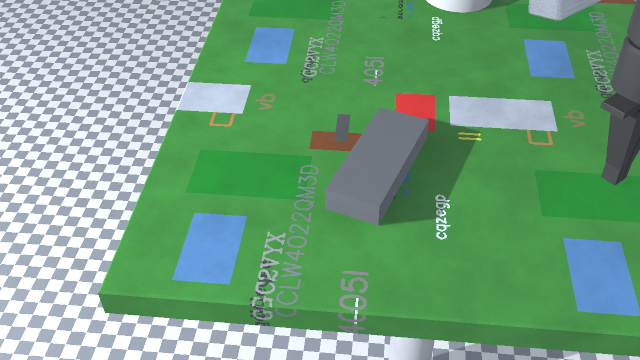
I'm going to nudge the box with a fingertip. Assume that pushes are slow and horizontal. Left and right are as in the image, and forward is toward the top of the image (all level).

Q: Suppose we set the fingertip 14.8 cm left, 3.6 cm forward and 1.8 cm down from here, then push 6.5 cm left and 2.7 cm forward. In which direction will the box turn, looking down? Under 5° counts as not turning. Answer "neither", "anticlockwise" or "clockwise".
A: anticlockwise
